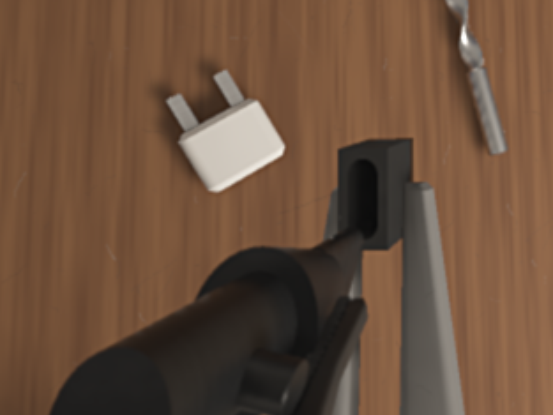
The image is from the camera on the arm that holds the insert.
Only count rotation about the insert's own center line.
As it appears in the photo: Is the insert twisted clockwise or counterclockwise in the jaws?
clockwise

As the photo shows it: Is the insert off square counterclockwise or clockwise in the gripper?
clockwise

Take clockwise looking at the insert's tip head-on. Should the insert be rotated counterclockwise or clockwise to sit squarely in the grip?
clockwise

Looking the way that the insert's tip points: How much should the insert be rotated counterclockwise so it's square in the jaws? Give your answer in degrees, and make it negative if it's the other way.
14
